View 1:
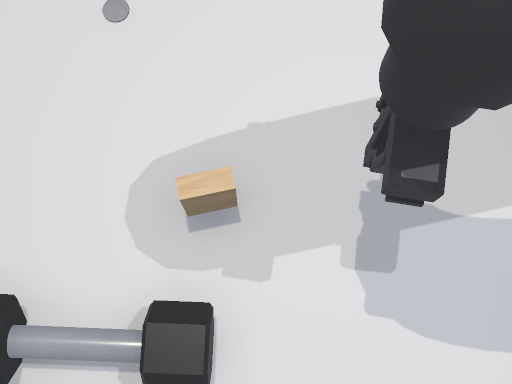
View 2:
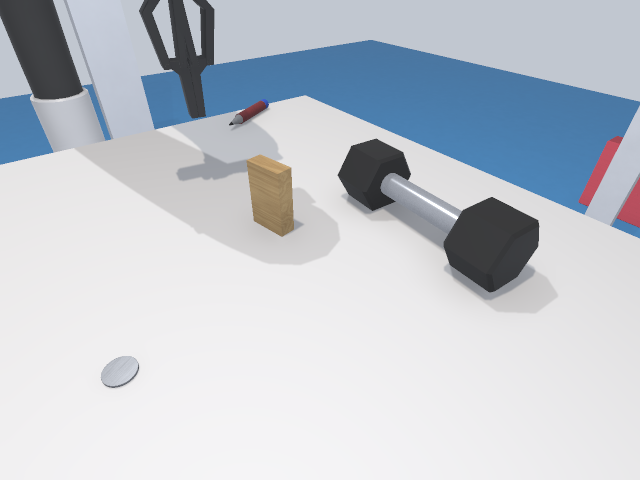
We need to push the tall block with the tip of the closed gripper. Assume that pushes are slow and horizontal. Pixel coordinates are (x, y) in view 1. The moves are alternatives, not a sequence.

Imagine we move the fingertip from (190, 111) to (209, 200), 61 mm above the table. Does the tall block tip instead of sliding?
Yes.

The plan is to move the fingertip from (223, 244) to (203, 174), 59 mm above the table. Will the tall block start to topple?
Yes
